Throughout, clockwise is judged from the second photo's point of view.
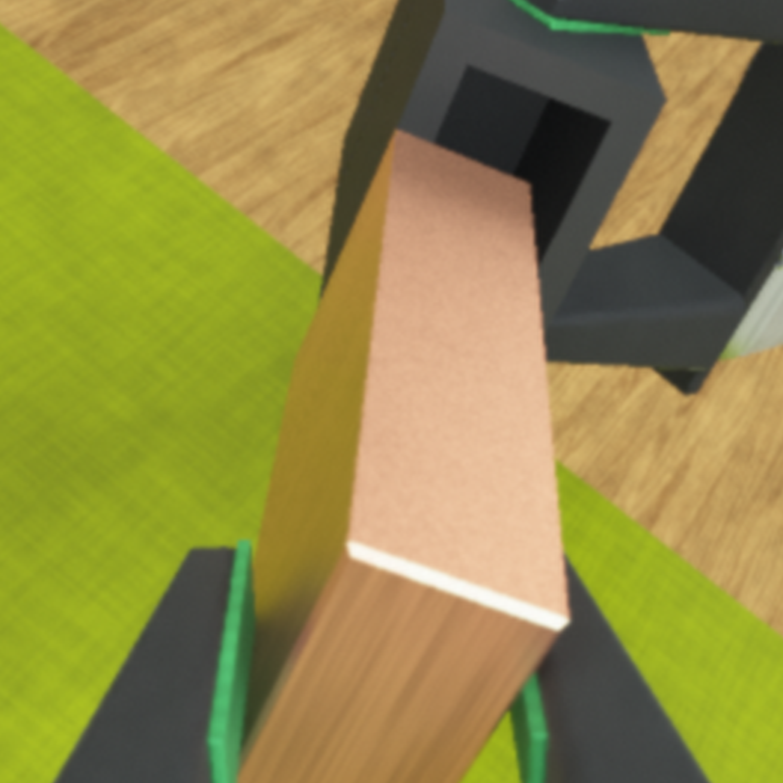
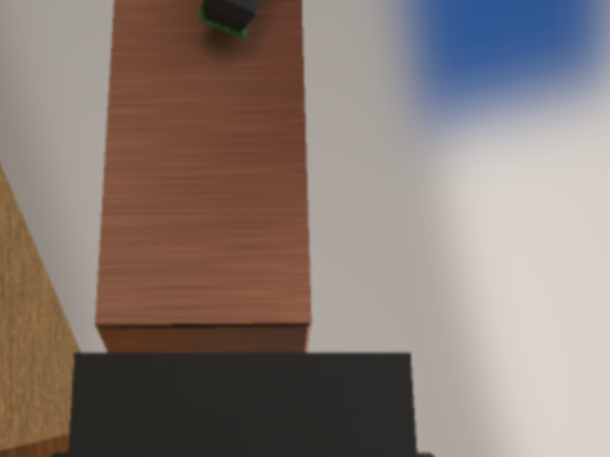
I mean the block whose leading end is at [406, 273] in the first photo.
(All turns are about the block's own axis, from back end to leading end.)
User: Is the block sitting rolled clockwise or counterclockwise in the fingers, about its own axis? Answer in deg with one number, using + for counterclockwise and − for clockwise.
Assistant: 23

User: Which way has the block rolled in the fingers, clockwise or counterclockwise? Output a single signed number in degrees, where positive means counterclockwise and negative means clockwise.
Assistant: 23
